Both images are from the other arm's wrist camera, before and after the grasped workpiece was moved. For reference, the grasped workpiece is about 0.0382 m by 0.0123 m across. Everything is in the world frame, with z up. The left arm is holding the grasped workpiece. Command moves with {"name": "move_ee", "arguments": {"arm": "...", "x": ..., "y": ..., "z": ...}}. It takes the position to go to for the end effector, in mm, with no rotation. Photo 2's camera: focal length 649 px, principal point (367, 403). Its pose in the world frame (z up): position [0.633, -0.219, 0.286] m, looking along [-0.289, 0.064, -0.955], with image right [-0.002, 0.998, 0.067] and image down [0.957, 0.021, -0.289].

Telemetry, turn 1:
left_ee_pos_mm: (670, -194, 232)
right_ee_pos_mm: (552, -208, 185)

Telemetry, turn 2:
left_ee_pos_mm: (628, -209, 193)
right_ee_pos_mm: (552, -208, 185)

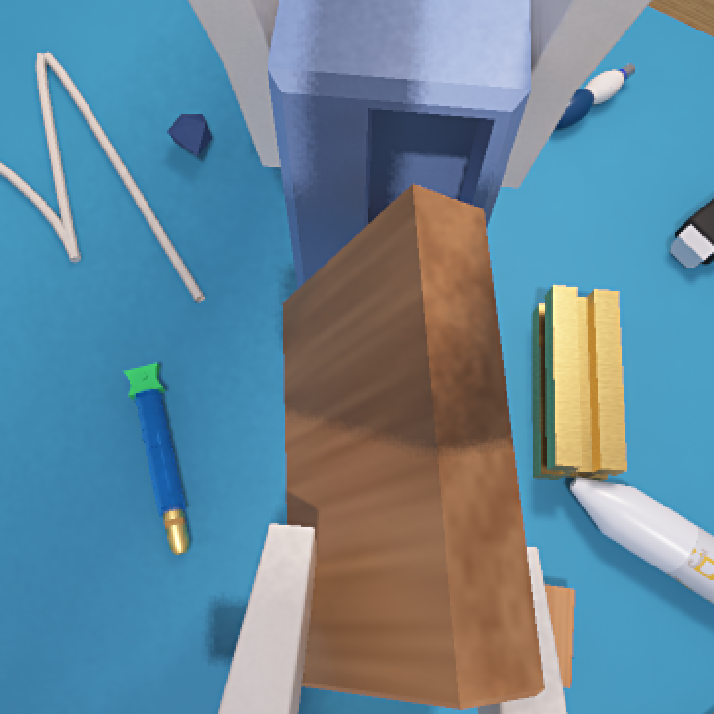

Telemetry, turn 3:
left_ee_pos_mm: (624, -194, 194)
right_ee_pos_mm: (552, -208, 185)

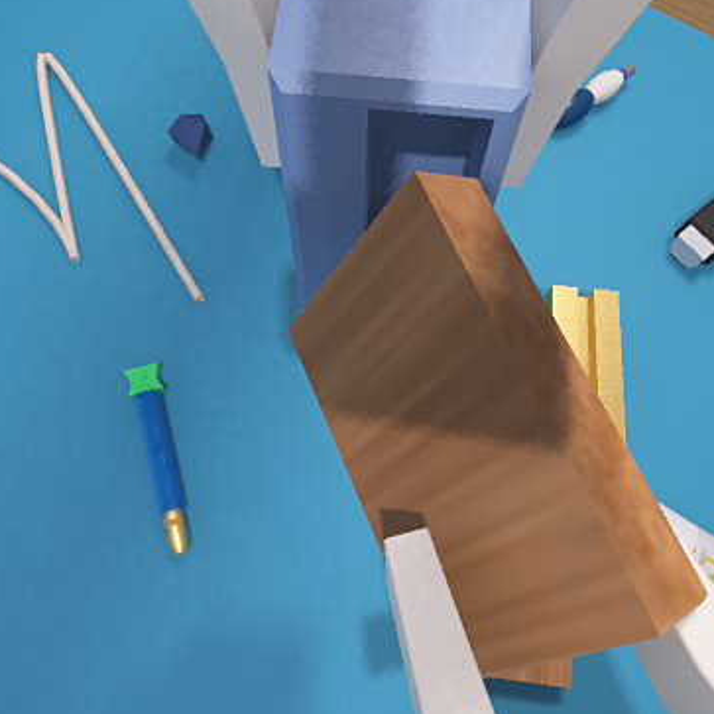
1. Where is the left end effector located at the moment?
(624, -194, 194)
